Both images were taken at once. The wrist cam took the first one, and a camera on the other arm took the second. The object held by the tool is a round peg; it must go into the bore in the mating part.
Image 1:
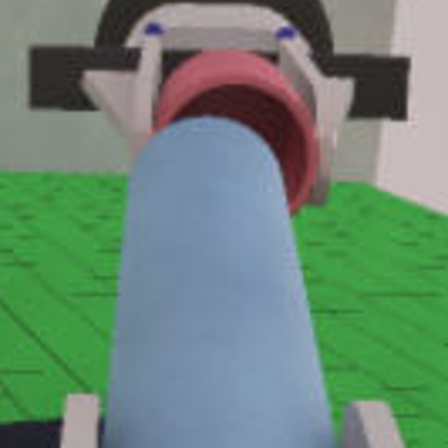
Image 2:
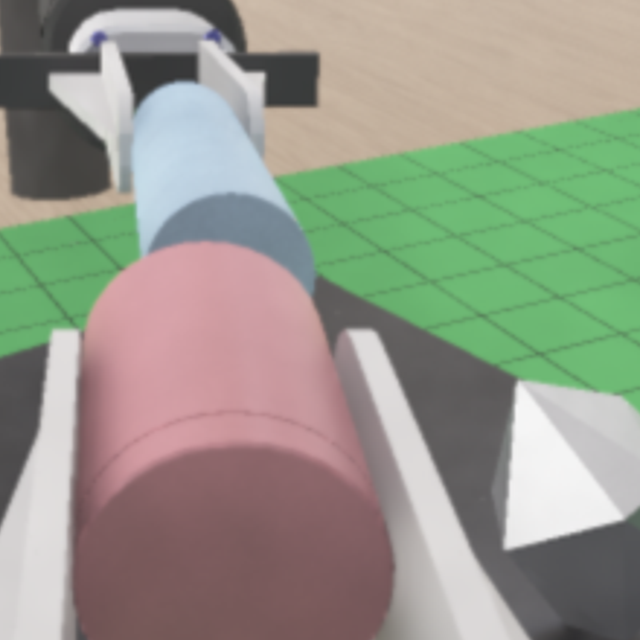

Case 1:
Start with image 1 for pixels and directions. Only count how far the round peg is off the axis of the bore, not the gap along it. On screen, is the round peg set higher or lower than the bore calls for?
lower

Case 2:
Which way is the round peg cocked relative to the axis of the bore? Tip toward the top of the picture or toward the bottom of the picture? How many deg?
Up, 8°
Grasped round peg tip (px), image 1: (205, 192)
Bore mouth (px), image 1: (234, 158)
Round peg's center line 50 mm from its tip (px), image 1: (211, 307)
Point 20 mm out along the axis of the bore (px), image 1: (238, 176)
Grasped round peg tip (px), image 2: (229, 276)
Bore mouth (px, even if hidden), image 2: (202, 352)
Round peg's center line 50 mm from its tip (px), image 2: (205, 202)
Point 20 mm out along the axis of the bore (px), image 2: (194, 288)
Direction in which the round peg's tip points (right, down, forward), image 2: [0.01, 0.26, -0.97]
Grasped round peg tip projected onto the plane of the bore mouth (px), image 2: (245, 362)
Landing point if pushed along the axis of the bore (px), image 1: (203, 165)
